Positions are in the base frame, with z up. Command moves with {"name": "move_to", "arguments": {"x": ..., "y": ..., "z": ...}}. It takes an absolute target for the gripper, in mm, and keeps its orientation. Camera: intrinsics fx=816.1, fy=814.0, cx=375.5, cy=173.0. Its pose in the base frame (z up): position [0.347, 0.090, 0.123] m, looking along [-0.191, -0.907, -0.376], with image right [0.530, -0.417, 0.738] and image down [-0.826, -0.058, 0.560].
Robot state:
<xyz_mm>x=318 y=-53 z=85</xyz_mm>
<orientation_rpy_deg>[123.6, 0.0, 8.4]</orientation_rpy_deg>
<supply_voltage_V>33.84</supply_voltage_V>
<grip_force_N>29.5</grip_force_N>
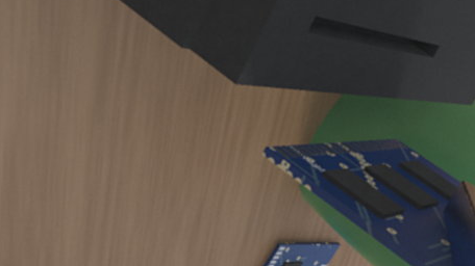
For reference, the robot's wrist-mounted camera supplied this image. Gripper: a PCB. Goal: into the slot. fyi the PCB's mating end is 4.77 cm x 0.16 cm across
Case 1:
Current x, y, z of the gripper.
x=318 y=-53 z=85
